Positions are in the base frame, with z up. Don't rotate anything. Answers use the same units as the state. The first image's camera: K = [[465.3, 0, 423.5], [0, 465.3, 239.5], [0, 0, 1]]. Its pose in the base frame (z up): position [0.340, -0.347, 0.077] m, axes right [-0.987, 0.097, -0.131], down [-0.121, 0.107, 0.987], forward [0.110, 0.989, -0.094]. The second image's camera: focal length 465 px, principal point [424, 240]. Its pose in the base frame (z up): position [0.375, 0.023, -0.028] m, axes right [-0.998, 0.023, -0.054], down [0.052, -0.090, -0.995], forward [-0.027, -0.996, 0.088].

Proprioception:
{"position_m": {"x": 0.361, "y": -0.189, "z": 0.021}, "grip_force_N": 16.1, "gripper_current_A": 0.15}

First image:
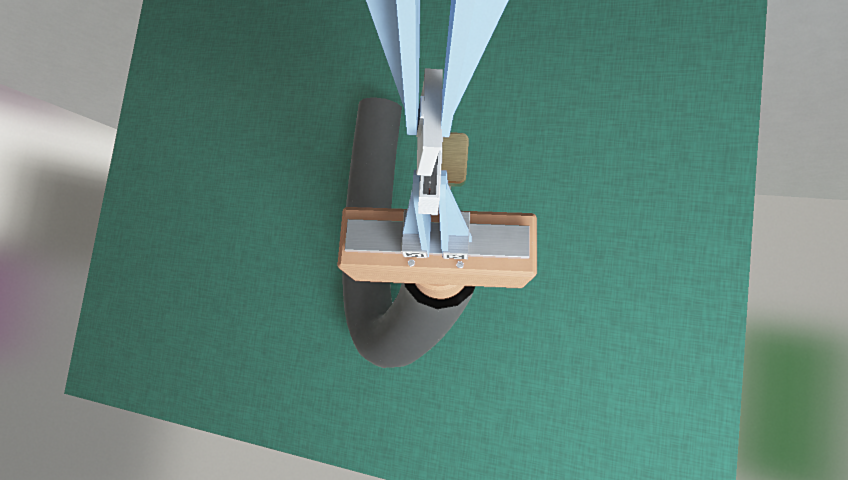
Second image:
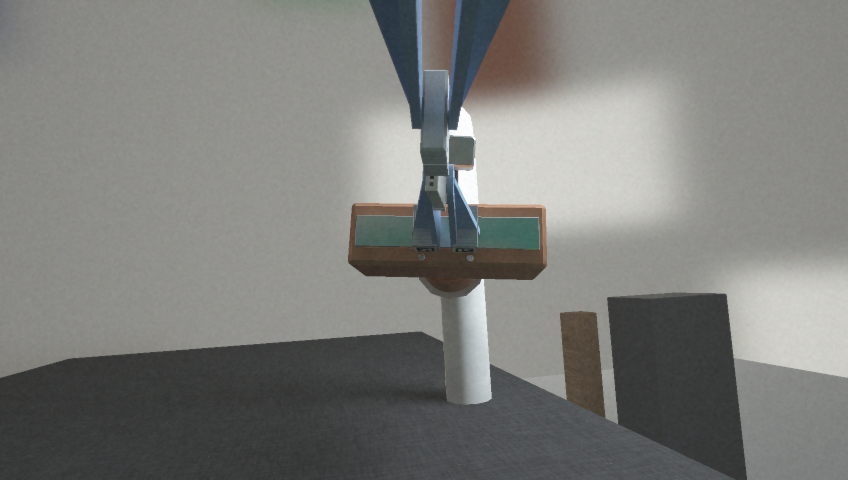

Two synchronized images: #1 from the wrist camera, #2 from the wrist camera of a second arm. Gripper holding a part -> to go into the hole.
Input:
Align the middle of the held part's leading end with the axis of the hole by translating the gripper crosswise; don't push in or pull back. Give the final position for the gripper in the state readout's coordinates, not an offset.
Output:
{"x": 0.358, "y": -0.189, "z": 0.021}
